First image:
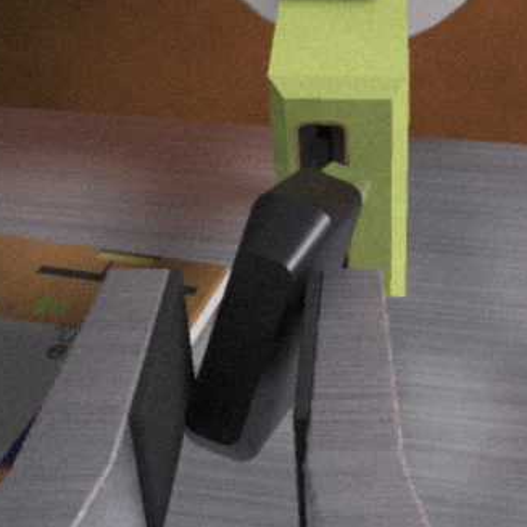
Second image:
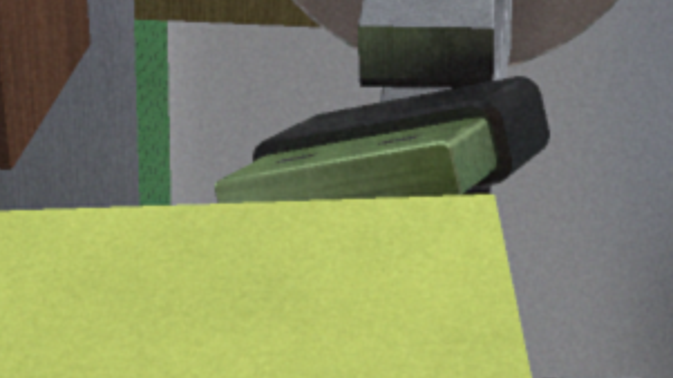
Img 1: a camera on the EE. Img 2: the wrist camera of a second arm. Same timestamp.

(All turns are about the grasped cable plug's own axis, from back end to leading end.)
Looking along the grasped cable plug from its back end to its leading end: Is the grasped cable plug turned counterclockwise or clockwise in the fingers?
clockwise
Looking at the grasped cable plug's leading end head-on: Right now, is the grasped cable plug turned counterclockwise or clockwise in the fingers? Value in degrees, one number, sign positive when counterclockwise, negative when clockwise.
19
